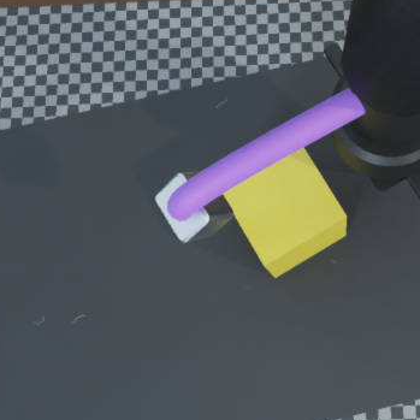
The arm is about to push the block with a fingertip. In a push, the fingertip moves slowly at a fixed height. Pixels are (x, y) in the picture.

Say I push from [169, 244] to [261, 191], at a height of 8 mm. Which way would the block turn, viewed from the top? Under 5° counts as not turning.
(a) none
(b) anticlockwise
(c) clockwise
c
